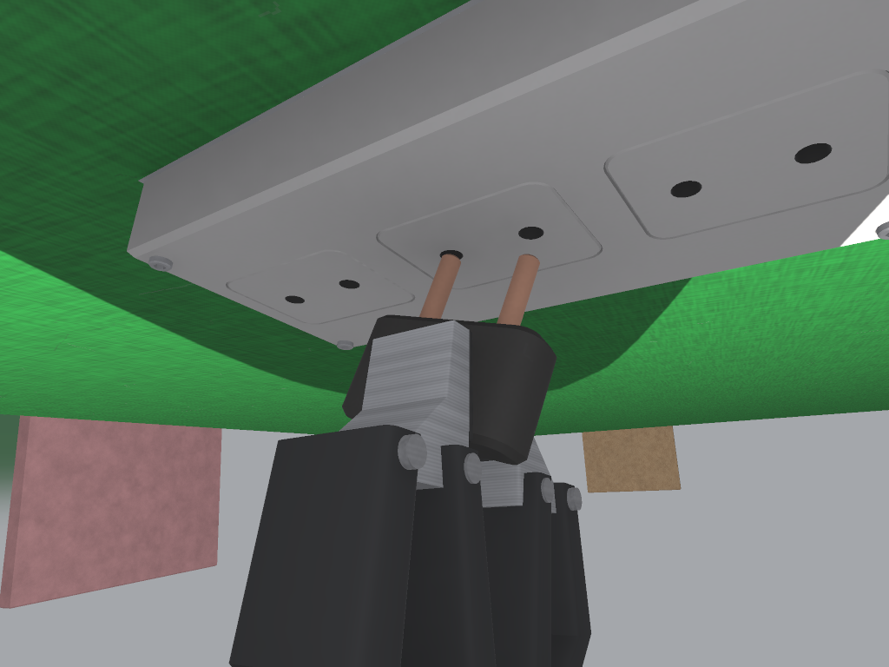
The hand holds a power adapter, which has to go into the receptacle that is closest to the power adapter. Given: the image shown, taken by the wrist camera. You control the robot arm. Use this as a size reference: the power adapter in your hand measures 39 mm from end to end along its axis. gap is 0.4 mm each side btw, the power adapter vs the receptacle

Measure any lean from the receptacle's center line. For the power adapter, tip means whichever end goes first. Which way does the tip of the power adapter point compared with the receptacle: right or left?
Right

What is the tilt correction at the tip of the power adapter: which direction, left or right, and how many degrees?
Left, 17°

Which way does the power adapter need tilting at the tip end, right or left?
Left

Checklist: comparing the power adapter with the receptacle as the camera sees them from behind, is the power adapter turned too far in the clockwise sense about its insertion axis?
Yes
